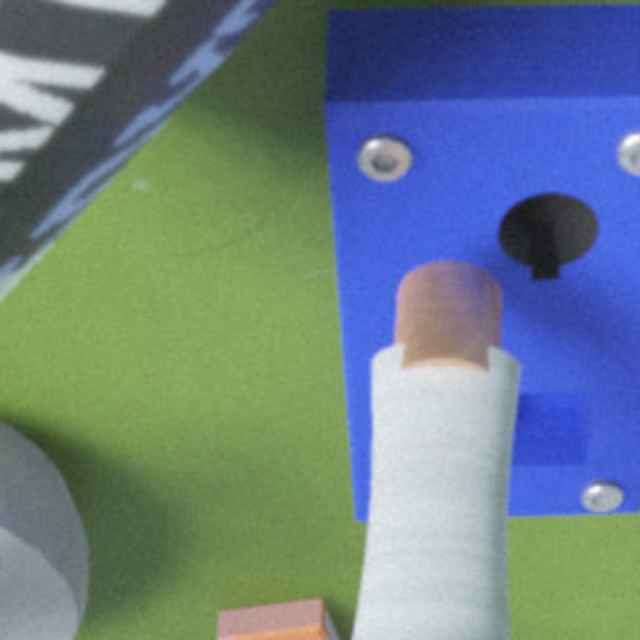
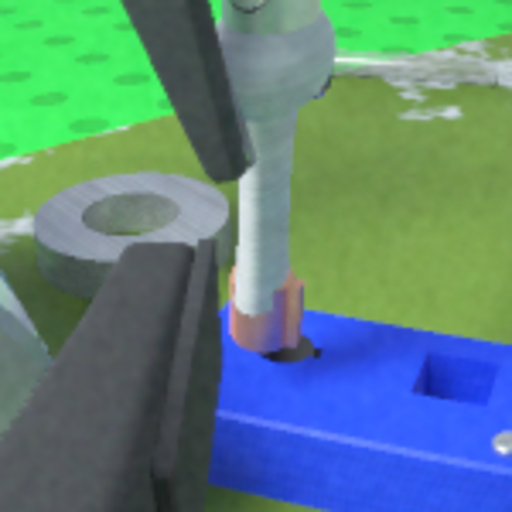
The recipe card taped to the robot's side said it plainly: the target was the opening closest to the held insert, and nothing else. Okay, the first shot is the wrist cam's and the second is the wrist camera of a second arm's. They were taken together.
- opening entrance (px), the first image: (548, 231)
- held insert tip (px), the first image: (450, 293)
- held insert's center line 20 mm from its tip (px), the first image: (441, 462)
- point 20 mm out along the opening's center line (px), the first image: (566, 375)
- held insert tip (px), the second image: (261, 334)
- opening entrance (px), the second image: (285, 346)
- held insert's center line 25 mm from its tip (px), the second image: (264, 206)
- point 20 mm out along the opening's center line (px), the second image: (283, 248)
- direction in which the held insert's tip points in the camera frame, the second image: [-0.07, 0.82, 0.57]
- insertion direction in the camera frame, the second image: [-0.02, 0.87, 0.49]
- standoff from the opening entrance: 9 mm
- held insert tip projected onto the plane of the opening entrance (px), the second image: (262, 378)
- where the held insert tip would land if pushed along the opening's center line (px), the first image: (447, 231)
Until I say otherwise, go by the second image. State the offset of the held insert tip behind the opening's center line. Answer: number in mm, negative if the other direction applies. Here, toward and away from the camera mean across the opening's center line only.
-10
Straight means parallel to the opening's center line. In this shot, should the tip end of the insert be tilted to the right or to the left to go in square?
It should be tilted to the right.
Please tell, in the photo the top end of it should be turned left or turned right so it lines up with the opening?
left
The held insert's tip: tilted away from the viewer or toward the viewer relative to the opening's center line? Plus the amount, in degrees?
6° away
